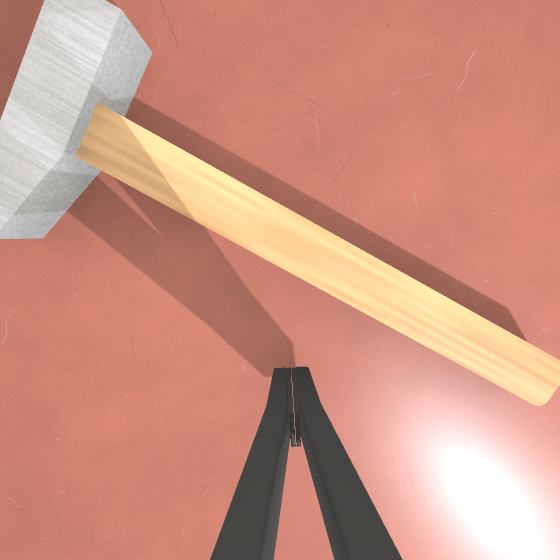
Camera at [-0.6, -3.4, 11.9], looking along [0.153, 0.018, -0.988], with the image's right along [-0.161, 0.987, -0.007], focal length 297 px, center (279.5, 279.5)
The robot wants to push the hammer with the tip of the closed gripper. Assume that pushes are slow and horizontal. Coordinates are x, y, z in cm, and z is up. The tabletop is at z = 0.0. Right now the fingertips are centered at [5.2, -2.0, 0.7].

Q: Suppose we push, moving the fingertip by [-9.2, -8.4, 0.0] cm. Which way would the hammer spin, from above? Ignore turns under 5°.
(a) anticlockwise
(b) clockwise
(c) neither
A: a
